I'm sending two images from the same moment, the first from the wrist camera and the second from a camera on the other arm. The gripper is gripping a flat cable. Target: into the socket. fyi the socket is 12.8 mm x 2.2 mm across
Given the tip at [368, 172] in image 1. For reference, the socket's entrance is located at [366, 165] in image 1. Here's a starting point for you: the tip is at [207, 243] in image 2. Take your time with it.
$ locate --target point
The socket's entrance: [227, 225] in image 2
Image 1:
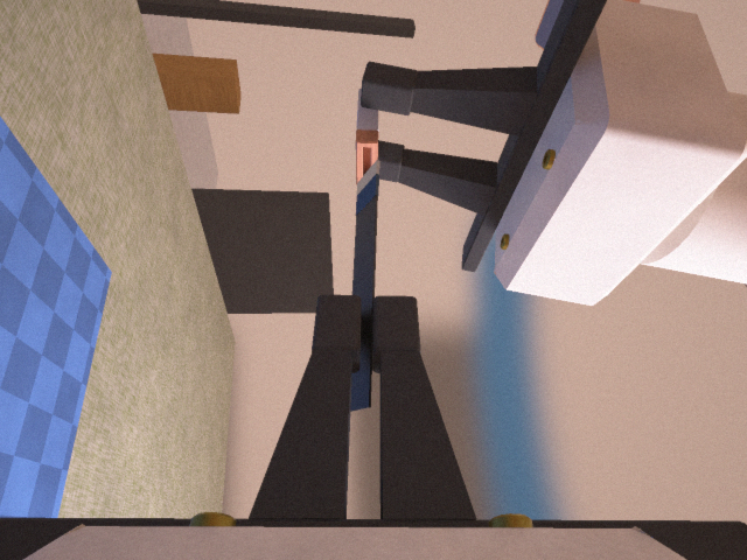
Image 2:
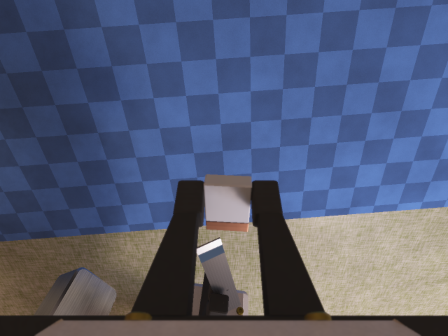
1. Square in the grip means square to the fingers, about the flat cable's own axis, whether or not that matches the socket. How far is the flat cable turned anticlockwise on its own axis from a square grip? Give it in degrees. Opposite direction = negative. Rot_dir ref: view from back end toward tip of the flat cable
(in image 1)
-25.3

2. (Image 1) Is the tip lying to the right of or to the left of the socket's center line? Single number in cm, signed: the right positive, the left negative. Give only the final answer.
0.0

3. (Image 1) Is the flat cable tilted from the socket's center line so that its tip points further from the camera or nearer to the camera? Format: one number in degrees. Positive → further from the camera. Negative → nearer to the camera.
-11.0

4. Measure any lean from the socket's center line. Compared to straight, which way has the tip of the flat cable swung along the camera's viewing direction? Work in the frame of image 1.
Toward the camera

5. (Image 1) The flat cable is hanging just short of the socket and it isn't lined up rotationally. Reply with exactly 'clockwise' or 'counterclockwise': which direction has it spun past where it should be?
clockwise

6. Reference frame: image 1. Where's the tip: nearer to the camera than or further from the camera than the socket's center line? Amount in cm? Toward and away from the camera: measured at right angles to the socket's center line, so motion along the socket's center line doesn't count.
Nearer, 0.8 cm

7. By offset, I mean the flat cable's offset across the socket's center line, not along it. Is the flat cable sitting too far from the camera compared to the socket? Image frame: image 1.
No
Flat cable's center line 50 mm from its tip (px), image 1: [359, 365]
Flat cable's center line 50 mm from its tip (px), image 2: [228, 300]
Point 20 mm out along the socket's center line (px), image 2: [227, 255]
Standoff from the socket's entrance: 1.1 cm
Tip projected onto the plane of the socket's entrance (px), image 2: [206, 225]
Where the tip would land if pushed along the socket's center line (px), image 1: [369, 142]
